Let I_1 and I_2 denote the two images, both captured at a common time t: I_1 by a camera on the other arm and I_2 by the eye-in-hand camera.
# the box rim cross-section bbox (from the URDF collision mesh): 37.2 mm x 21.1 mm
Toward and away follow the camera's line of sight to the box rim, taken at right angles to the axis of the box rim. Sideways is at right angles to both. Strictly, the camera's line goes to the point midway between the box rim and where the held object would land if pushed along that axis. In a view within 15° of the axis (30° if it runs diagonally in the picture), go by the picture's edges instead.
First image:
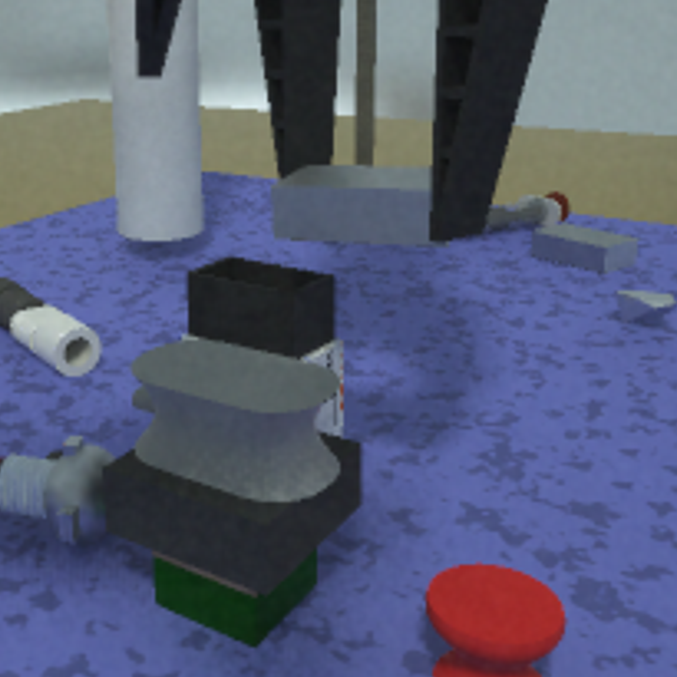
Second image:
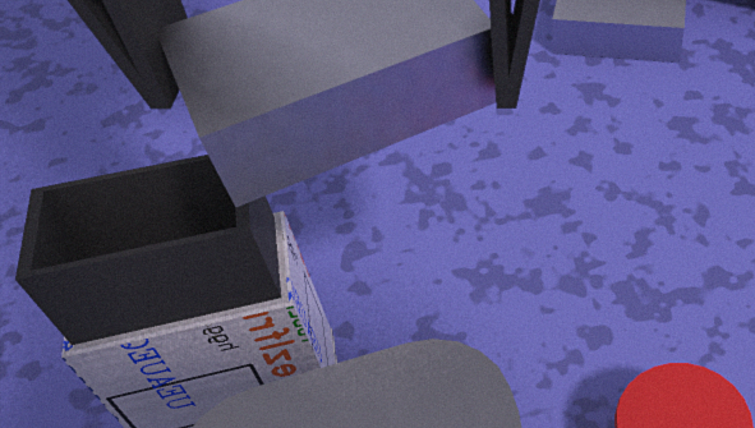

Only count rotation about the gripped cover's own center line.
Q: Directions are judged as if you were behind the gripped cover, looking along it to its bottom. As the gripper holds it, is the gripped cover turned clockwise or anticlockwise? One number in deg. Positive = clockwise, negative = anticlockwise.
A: -29
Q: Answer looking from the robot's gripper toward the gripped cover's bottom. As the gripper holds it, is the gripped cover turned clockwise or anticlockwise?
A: Anticlockwise
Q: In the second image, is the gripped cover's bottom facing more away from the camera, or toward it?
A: Away
